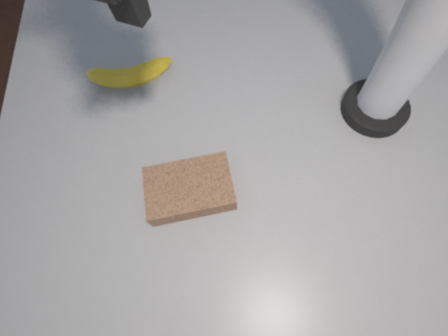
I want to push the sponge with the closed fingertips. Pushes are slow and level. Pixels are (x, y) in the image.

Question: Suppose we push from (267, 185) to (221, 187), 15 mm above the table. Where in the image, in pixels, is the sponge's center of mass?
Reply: (189, 188)

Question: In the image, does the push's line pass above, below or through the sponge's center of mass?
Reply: Through it

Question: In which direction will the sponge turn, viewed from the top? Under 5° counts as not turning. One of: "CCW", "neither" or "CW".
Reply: neither
